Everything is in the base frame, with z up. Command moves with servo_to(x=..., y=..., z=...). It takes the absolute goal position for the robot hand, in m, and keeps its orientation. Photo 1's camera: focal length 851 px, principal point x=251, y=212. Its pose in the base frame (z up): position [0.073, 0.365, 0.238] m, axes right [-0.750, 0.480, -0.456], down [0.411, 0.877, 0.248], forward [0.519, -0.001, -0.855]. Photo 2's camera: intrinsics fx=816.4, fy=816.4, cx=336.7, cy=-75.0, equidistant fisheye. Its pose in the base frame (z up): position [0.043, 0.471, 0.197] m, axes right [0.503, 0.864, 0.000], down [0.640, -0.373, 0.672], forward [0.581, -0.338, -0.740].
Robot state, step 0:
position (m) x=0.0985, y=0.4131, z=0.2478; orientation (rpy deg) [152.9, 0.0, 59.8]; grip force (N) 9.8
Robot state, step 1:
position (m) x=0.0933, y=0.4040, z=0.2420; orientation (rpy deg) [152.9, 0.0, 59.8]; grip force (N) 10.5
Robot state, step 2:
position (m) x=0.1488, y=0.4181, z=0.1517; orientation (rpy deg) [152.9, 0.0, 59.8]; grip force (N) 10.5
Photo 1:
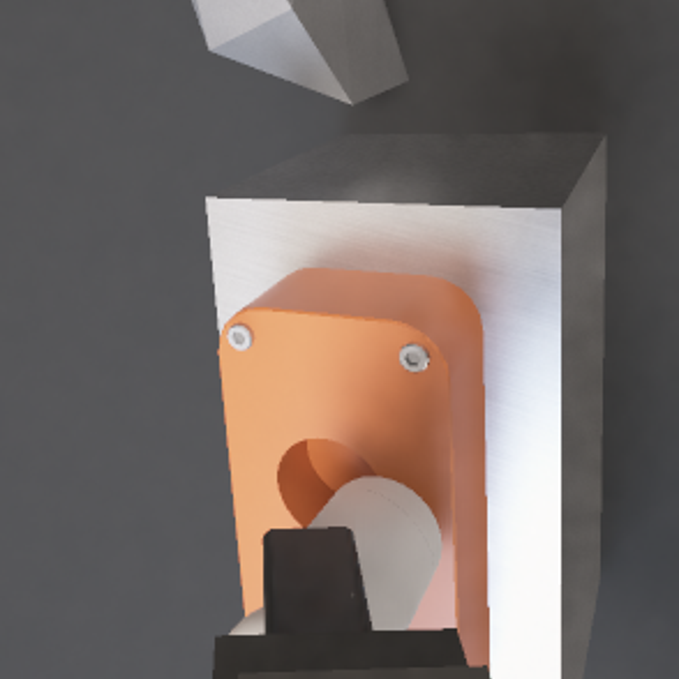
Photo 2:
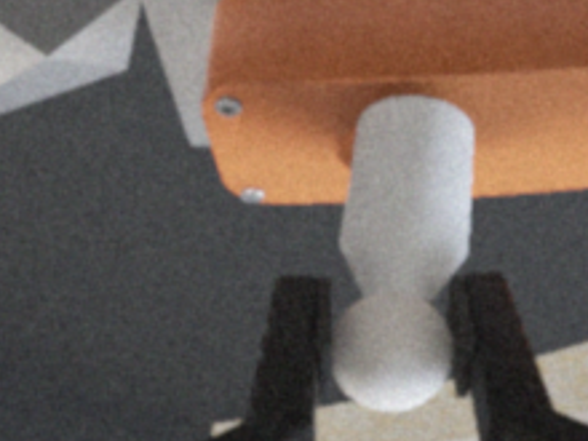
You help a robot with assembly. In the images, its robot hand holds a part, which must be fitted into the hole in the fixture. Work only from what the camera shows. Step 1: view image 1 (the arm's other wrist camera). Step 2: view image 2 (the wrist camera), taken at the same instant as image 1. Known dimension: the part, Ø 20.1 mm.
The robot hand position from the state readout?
x=0.1488, y=0.4181, z=0.1517
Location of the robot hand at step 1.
x=0.0933, y=0.4040, z=0.2420
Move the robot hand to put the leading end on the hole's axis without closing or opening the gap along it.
servo_to(x=0.1561, y=0.4096, z=0.1517)
